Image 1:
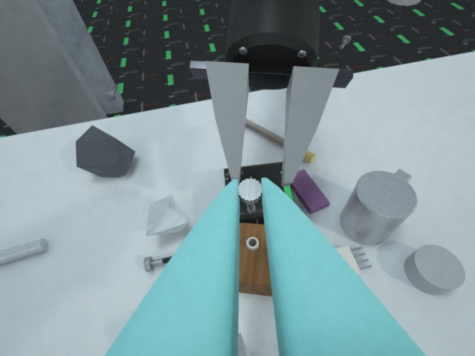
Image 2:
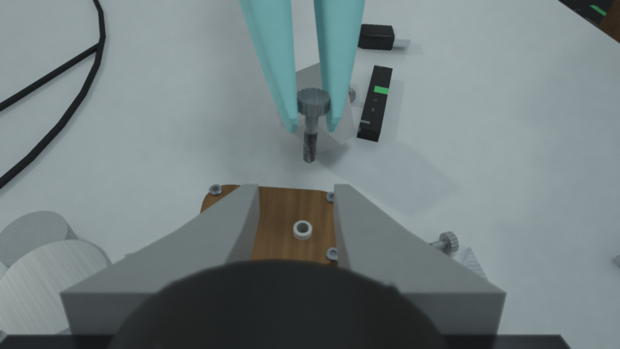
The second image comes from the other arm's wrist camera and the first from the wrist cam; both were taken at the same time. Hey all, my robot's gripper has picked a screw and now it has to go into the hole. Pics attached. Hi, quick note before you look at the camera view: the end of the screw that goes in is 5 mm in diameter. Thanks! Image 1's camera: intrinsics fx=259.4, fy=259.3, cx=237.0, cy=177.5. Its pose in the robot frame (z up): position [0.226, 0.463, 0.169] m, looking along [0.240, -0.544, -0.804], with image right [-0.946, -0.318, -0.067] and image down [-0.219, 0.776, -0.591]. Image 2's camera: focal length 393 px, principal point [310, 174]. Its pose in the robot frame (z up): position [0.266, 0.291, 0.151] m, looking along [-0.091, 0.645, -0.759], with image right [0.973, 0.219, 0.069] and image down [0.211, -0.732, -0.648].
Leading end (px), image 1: [251, 209]
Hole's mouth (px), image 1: [252, 242]
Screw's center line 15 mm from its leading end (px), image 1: [250, 199]
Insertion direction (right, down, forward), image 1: [0.07, 0.59, 0.80]
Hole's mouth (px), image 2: [302, 227]
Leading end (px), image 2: [309, 159]
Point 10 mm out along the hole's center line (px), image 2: [303, 216]
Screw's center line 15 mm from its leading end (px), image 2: [311, 127]
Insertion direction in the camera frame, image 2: [-0.07, 0.65, 0.76]
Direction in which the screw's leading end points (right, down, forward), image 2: [-0.05, 0.76, 0.65]
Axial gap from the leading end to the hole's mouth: 49 mm
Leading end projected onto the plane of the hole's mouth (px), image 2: [302, 227]
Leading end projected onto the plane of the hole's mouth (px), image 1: [252, 242]
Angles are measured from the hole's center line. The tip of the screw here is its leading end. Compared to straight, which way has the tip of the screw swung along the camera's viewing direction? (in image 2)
Toward the camera
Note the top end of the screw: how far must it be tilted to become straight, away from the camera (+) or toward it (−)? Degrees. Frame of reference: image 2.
-9°
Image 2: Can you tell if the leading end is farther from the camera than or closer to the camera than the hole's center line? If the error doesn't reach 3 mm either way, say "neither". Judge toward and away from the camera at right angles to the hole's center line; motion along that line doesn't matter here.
neither
